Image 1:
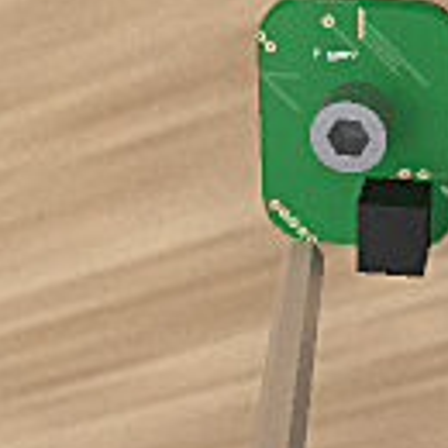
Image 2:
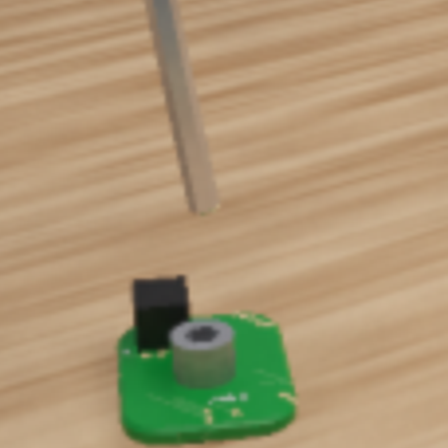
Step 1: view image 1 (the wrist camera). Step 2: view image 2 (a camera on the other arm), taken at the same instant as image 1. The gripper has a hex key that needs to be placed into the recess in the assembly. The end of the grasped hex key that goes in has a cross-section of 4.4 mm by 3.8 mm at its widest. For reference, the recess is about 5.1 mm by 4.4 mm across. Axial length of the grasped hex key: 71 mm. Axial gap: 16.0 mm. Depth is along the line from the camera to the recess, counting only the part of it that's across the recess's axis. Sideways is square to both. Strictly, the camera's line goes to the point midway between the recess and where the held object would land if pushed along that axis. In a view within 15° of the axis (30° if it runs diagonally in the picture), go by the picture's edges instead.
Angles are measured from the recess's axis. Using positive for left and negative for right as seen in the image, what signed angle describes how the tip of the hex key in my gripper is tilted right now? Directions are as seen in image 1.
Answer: 7.9°

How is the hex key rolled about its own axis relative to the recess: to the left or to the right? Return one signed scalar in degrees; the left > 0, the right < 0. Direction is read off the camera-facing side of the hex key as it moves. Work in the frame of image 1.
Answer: 2.2

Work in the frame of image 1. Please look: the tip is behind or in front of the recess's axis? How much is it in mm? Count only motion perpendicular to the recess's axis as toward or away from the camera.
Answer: behind, 6.5 mm

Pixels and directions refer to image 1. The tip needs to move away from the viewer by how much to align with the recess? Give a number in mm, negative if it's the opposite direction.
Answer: -6.5

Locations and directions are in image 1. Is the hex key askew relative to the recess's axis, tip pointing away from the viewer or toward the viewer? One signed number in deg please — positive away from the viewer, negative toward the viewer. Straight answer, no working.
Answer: -1.2

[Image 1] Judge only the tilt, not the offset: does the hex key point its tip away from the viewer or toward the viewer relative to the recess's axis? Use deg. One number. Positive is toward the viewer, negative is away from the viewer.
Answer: 1.2
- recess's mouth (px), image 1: [348, 137]
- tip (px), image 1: [303, 255]
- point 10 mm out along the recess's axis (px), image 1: [332, 176]
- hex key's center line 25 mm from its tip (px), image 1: [281, 423]
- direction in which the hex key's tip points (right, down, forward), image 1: [0.01, -0.53, 0.85]
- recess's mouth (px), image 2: [202, 334]
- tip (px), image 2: [204, 209]
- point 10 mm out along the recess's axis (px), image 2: [196, 269]
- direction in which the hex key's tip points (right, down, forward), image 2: [0.19, 0.93, 0.32]
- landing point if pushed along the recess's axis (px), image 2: [212, 312]
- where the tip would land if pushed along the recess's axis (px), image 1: [331, 186]
